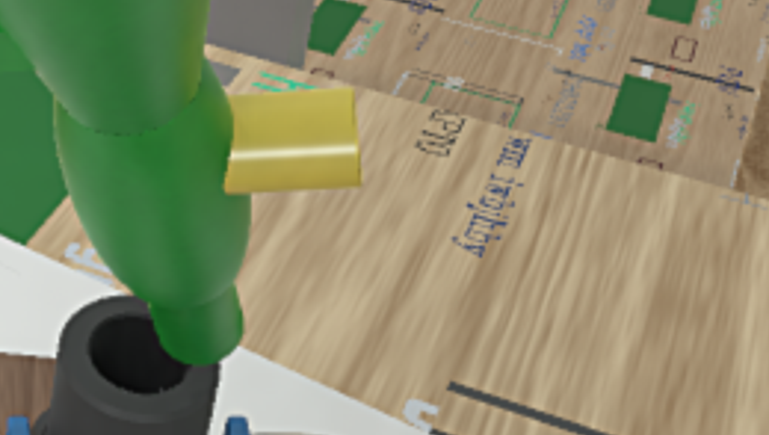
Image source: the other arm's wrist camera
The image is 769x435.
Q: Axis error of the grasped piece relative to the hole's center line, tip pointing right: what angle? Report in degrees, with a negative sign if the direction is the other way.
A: +13
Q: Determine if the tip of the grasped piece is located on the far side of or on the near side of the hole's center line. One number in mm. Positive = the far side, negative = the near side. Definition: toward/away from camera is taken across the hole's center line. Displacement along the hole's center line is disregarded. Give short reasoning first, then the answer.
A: Tip at (200, 326), hole at (139, 352)
Gap along the axis ≈ 2.6 mm
Pushed straight in, it lands at (195, 352)
Its miss has a component of 13.0 px to the far side
Scale that way ≈ 11.27 px/mm
Offset = 13.0 / 11.27 = 1.2 mm
So: +1.2
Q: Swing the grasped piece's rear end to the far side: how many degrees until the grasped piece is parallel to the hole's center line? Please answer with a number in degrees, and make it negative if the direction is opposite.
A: +17
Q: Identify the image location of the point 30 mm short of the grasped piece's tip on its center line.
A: (130, 81)
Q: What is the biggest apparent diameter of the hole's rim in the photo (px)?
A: 100 px
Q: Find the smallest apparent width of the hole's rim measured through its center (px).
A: 75 px
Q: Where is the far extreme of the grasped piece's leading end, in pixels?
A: (204, 287)
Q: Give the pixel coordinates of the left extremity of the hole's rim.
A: (91, 341)
